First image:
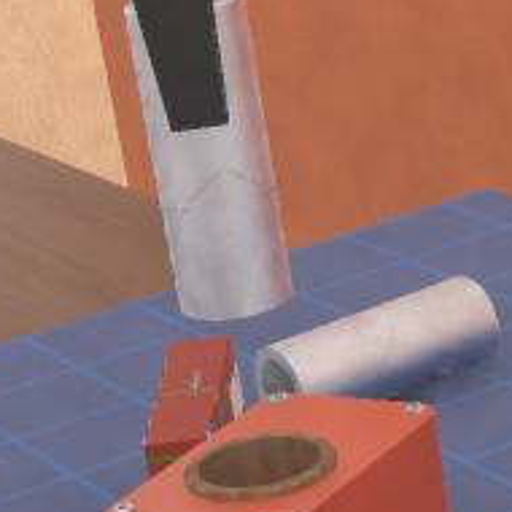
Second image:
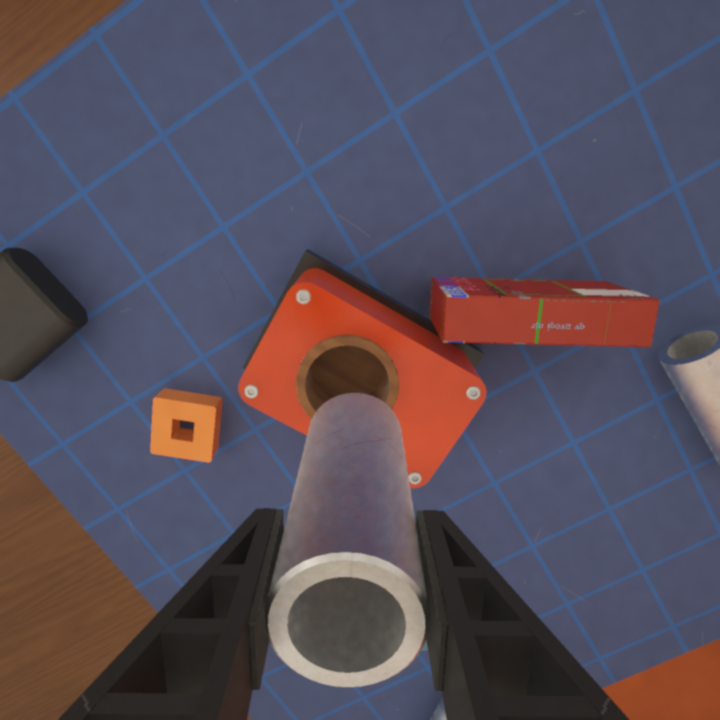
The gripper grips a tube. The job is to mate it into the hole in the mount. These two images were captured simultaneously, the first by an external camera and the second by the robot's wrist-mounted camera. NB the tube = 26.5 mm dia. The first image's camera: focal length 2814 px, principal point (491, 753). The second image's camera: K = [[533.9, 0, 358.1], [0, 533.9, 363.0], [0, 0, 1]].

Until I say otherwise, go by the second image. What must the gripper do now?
Move the tube 0.003 m to the left. Then slide it straight in.
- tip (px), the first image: (236, 299)
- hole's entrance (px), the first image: (259, 461)
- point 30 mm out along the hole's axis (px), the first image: (238, 342)
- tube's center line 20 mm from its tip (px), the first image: (222, 216)
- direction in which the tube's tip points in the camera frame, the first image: [0.13, 0.87, 0.47]
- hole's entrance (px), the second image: (347, 386)
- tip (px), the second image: (355, 436)
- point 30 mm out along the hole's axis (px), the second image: (344, 420)
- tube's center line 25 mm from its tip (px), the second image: (353, 481)
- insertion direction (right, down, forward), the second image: [0.01, -0.30, 0.95]
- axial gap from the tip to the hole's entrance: 0.039 m
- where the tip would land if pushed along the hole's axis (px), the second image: (357, 389)
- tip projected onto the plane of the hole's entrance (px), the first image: (264, 455)
